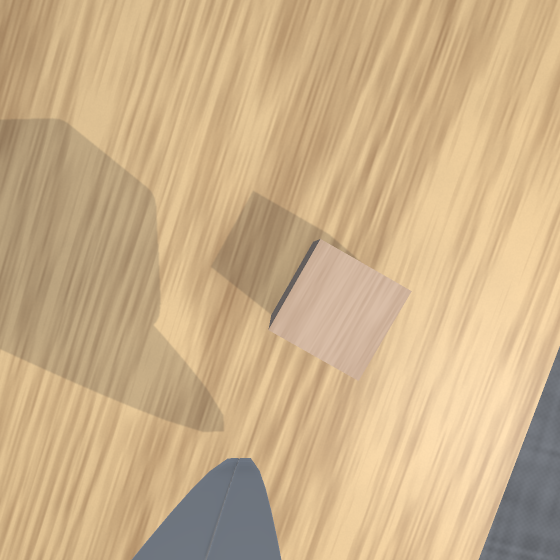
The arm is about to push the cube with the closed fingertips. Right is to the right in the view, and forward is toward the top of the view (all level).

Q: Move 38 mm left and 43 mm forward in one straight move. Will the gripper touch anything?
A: No
